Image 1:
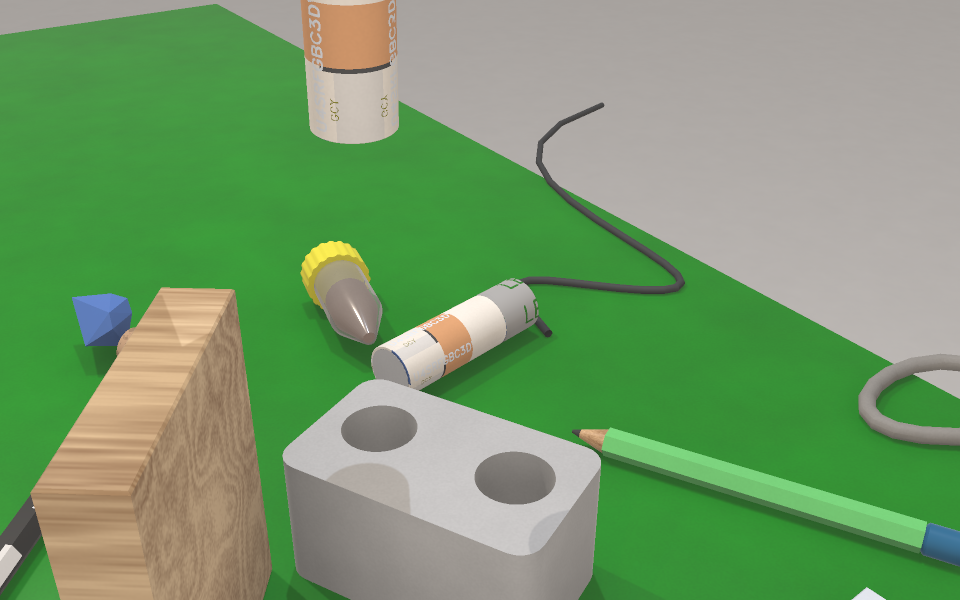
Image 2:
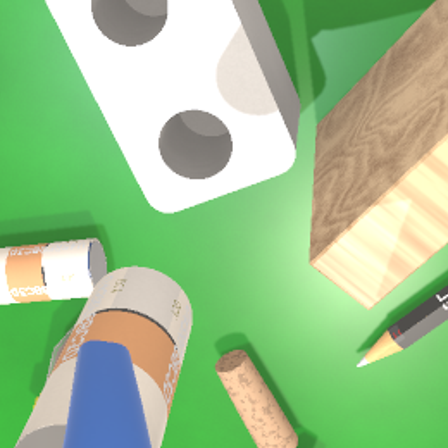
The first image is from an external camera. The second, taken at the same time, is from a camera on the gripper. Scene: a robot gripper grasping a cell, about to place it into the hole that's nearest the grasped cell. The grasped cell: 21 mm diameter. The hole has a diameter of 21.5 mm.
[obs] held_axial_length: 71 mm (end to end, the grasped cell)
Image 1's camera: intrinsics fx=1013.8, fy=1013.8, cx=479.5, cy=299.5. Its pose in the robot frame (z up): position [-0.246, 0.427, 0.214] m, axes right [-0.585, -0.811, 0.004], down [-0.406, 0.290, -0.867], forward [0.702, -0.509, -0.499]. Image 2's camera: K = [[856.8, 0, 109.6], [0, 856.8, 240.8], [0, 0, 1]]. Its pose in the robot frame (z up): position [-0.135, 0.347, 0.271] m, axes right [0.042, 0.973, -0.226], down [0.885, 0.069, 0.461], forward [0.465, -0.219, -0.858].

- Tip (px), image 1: [354, 126]
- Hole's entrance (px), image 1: [379, 428]
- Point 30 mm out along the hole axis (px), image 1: [374, 337]
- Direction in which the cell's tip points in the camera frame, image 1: [-0.02, 0.84, 0.54]
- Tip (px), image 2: [140, 312]
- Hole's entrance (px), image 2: [195, 145]
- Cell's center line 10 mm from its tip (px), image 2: [130, 339]
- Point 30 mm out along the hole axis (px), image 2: [178, 187]
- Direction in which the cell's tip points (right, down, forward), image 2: [0.21, -0.42, 0.88]
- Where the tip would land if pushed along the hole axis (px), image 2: [200, 147]
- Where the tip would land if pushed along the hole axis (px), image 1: [373, 428]

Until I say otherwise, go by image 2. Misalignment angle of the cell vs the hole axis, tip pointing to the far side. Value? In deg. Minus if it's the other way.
2.9

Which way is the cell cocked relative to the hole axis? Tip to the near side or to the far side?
Far side
